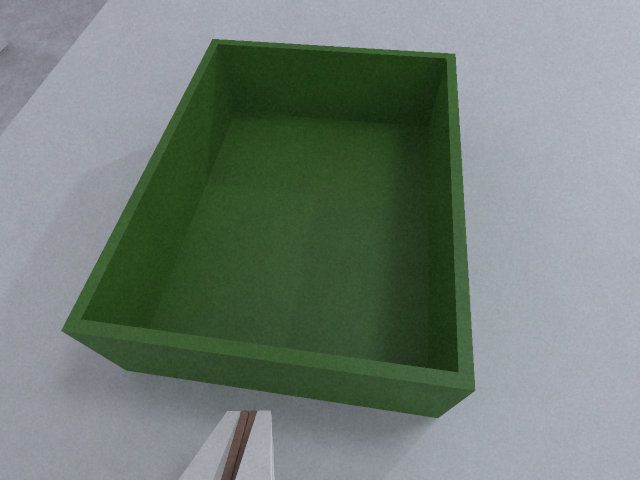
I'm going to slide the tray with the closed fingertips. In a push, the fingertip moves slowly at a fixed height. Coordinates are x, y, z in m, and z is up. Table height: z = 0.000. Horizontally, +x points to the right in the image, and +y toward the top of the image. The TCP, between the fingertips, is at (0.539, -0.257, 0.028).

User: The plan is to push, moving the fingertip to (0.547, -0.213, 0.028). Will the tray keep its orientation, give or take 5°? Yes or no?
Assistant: Yes
